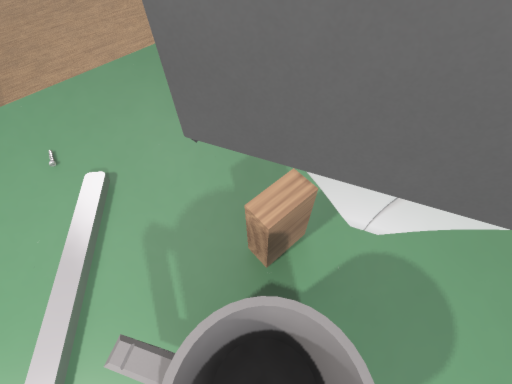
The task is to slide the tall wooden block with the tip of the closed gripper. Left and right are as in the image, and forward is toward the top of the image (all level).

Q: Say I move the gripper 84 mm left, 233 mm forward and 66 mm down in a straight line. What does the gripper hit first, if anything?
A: Nothing
